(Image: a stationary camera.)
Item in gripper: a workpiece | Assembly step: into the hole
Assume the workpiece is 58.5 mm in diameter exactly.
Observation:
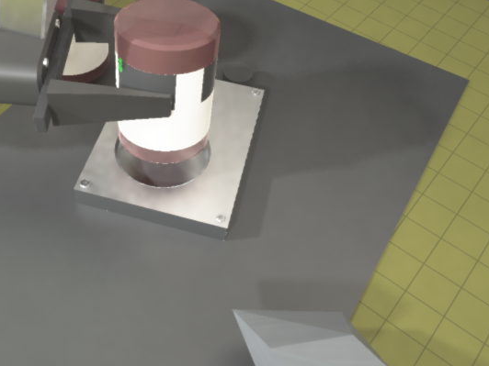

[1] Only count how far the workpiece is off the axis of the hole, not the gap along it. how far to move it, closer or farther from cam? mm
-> closer, 1.6 mm

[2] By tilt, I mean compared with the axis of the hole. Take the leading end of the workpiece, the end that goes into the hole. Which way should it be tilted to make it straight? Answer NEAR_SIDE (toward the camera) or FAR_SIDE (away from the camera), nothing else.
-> FAR_SIDE

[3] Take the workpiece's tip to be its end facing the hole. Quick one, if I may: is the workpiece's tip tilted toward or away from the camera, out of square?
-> Toward

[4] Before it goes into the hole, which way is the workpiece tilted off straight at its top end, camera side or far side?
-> Far side
